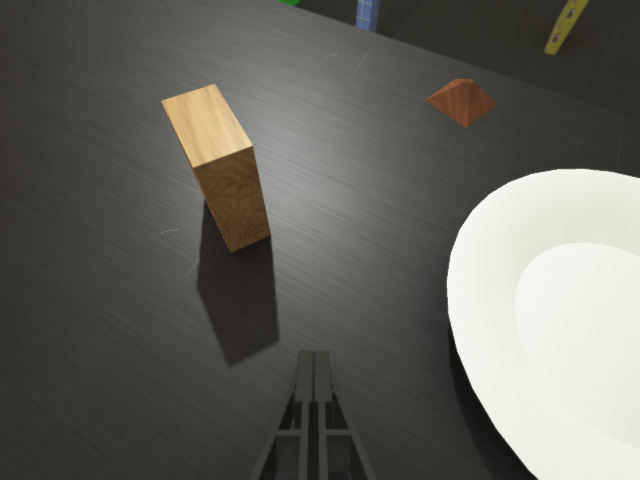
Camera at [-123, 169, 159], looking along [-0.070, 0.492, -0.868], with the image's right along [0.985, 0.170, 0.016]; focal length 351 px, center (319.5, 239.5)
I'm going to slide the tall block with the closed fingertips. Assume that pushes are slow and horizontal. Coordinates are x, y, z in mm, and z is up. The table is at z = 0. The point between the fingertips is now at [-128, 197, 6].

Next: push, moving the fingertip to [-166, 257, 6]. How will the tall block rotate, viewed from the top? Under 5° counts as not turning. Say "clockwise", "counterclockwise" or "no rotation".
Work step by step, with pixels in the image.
The push goes from [313, 362] to [261, 227].
In the image, it goes mostly up.
The center of mass is at [223, 177]. Projected to the push's height, it's at [234, 209].
The push's line passes right of the center of mass.
Pushing up, right of the center of mass, turns it counterclockwise.
Answer: counterclockwise
